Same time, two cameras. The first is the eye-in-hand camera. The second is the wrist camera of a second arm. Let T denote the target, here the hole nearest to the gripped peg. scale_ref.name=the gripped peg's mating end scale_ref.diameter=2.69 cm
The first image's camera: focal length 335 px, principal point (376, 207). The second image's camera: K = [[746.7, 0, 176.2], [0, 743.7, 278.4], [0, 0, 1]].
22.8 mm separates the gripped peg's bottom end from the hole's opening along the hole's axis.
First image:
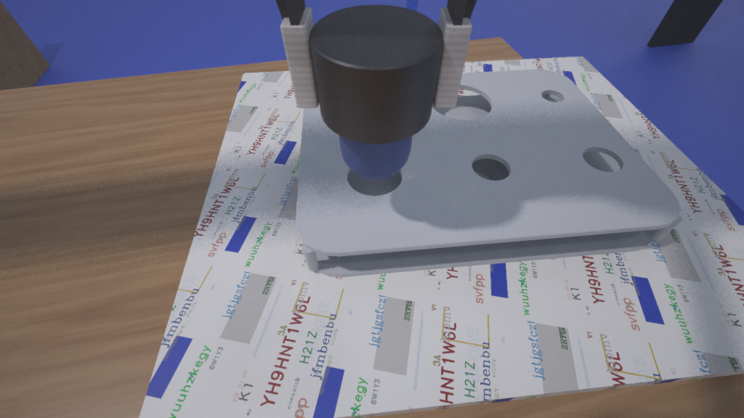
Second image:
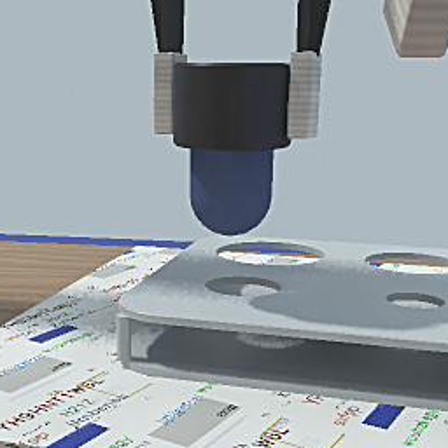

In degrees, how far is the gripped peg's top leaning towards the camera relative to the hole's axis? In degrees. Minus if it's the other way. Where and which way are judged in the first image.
2
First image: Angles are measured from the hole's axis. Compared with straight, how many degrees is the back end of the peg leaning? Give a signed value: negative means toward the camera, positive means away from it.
-2°
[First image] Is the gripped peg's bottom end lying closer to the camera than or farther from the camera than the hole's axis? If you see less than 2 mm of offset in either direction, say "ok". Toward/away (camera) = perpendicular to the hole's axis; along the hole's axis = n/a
closer
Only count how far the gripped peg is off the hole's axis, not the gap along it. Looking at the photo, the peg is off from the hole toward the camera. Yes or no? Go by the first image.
Yes
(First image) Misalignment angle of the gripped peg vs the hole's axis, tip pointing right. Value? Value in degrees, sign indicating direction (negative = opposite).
0
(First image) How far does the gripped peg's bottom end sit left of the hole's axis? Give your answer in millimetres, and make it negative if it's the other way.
-0.4
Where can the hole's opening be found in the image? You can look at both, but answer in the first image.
(374, 175)
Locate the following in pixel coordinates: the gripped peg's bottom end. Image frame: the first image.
(375, 168)
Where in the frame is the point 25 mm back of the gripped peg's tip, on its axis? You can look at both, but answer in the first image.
(375, 119)
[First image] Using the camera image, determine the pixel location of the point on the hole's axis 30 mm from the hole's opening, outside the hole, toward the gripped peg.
(374, 125)
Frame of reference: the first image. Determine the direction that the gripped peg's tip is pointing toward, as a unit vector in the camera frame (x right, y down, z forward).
[-0.01, 0.61, 0.79]
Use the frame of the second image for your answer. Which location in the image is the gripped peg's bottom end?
(229, 234)
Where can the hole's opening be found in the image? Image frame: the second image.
(243, 285)
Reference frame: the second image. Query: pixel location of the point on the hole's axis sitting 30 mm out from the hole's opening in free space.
(245, 204)
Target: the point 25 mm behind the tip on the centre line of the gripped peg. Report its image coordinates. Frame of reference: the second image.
(231, 158)
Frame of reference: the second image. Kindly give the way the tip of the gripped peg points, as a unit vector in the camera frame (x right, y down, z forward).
[0.00, 0.96, 0.29]
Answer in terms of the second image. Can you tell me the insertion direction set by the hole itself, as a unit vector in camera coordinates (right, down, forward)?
[-0.01, 0.97, 0.25]
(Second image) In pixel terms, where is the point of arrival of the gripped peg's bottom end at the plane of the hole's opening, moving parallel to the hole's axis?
(228, 299)
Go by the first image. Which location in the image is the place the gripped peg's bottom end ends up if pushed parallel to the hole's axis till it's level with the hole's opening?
(375, 204)
